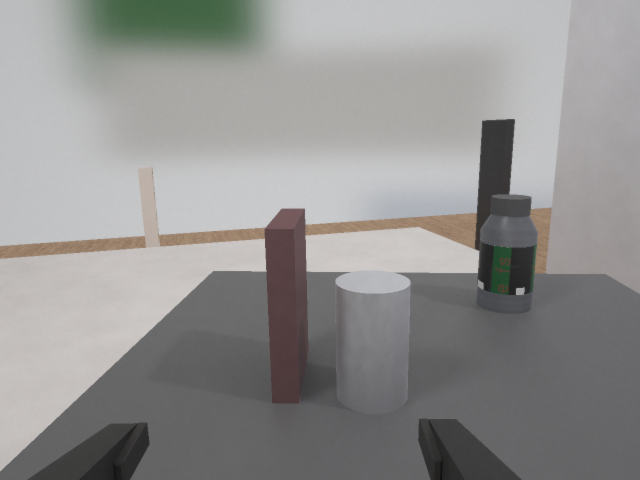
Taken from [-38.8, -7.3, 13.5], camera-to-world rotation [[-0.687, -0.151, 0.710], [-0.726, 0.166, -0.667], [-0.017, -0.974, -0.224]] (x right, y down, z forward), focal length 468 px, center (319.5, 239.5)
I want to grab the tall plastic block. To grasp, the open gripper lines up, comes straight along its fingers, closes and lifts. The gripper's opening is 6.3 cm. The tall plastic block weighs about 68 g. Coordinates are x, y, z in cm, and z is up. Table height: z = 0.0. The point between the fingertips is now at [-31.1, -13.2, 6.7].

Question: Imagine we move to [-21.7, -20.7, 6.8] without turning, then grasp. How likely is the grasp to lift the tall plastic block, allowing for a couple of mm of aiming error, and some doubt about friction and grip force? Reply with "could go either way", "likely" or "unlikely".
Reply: could go either way

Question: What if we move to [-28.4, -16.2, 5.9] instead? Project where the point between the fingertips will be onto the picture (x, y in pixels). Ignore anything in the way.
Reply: [302, 375]

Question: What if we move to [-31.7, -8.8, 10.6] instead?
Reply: [58, 344]

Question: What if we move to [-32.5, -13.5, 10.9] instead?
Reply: [330, 266]

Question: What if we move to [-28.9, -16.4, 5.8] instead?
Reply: [320, 381]

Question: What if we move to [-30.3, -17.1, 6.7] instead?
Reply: [367, 361]

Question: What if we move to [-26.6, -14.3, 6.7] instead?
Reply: [220, 353]
